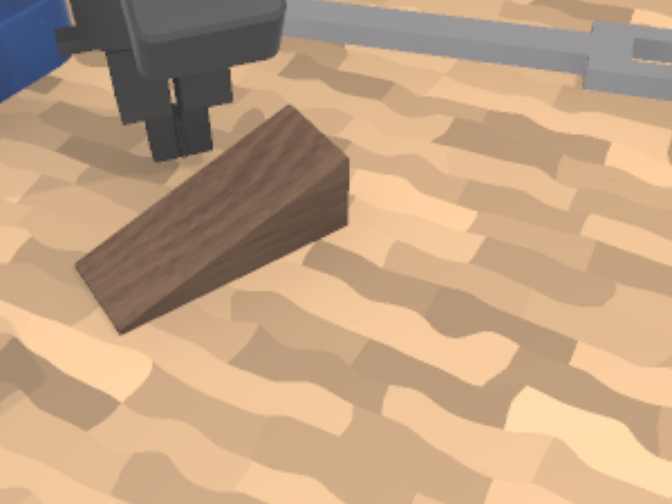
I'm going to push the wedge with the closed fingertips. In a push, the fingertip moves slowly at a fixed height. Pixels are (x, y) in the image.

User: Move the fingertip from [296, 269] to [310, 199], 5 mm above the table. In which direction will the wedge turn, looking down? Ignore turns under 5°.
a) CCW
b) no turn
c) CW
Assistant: a
